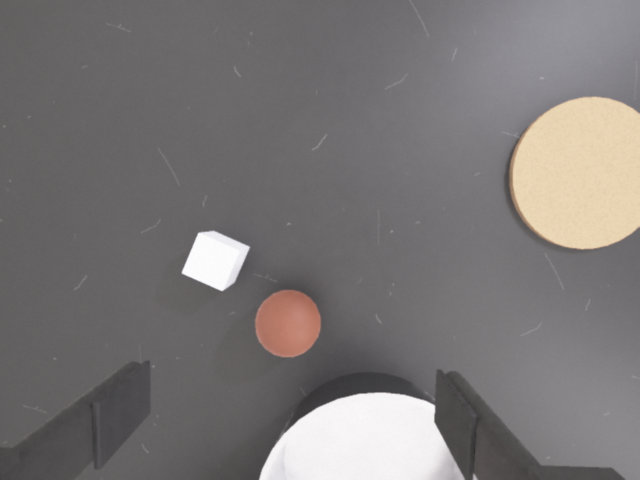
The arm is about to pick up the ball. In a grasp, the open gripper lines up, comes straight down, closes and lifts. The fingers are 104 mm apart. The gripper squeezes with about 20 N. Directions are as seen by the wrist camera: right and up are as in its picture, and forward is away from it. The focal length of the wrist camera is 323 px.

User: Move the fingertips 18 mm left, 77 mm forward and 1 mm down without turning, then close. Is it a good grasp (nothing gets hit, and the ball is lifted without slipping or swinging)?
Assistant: Yes

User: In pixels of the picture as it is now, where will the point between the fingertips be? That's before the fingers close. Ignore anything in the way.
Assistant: (272, 333)

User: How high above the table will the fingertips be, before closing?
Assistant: 18 mm
